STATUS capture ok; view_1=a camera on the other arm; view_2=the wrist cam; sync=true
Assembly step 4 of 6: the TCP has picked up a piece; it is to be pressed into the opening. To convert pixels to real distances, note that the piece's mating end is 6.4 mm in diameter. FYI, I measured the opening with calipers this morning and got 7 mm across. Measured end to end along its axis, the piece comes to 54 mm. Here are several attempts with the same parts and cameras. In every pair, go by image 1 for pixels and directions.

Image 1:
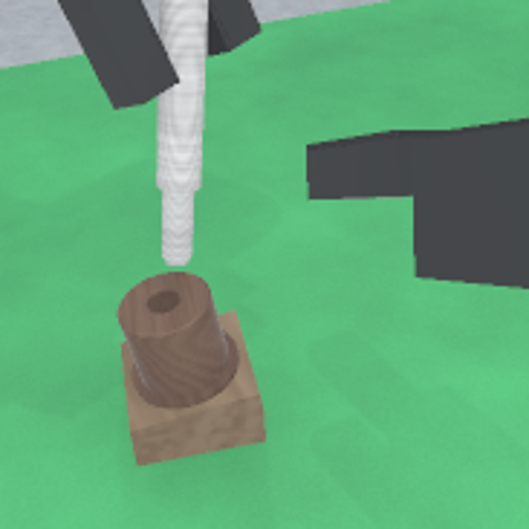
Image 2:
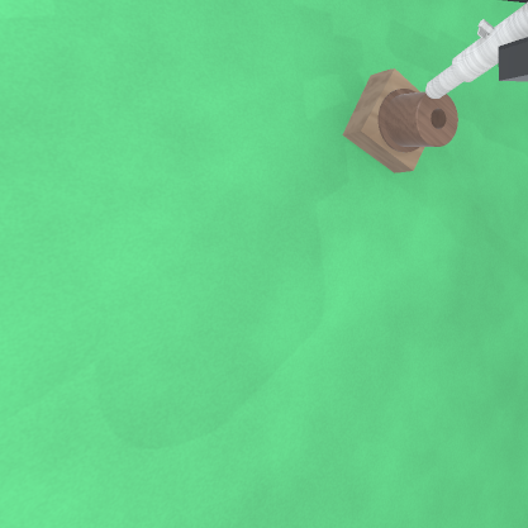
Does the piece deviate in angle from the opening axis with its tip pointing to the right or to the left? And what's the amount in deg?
Left, 18 degrees
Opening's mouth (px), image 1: [163, 301]
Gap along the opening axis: 2.1 mm

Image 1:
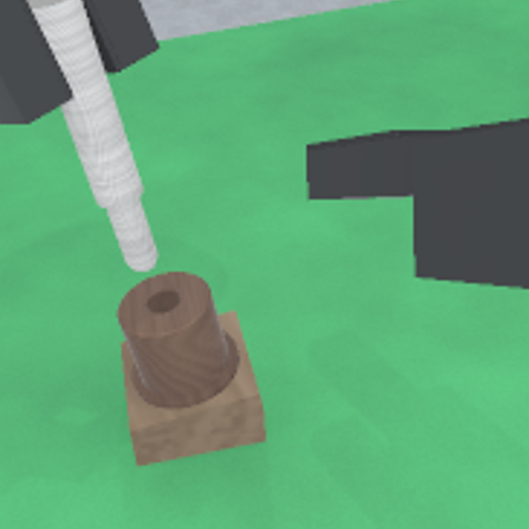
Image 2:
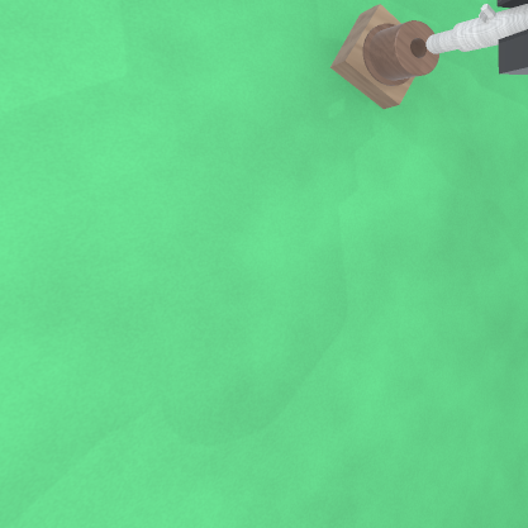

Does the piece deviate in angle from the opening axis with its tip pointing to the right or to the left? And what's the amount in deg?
0 degrees
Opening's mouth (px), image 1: [163, 301]
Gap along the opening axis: 9.4 mm

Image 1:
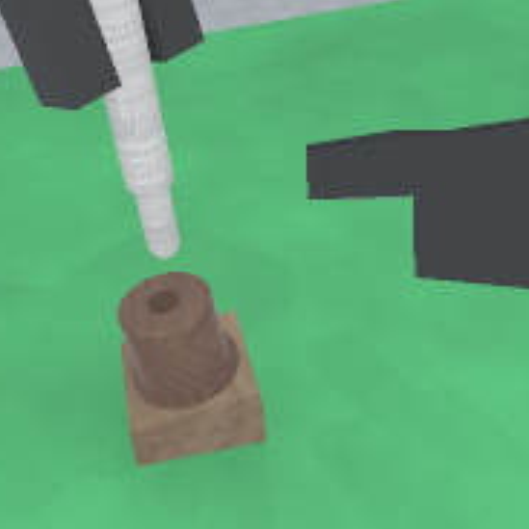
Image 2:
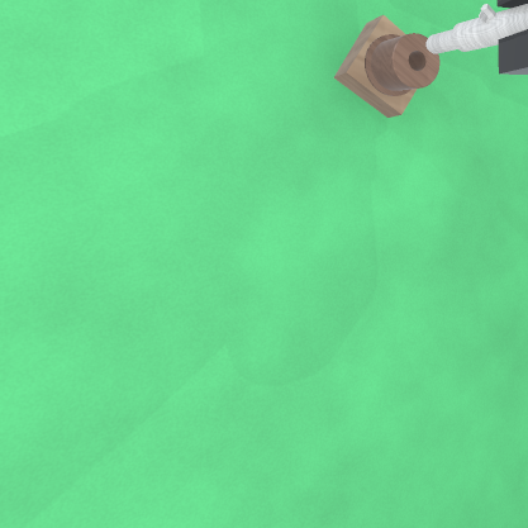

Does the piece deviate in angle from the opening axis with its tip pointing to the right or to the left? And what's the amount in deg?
Left, 4 degrees
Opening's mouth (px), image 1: [163, 301]
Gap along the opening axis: 10.0 mm

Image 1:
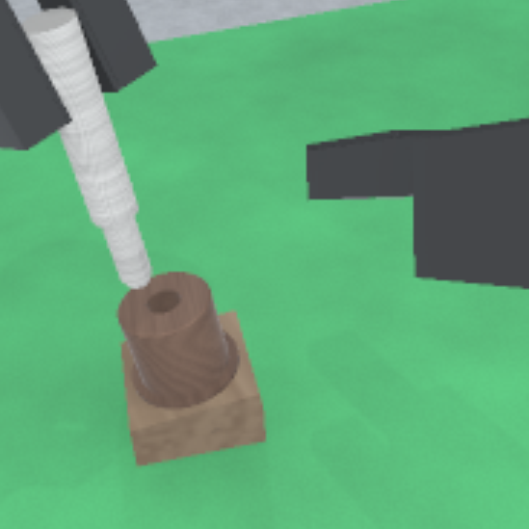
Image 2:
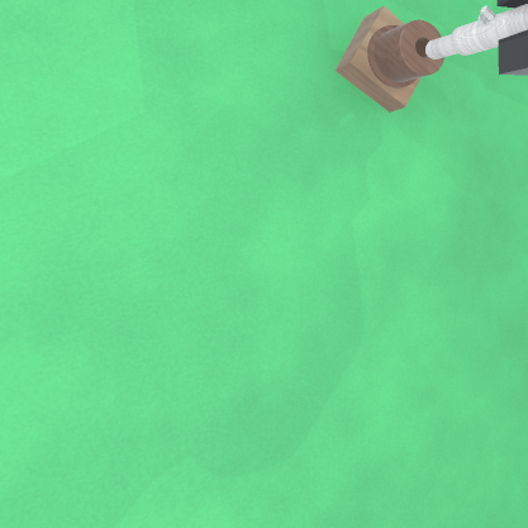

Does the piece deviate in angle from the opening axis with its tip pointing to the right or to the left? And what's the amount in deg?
Left, 1 degree
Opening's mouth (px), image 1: [163, 301]
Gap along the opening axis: 6.6 mm
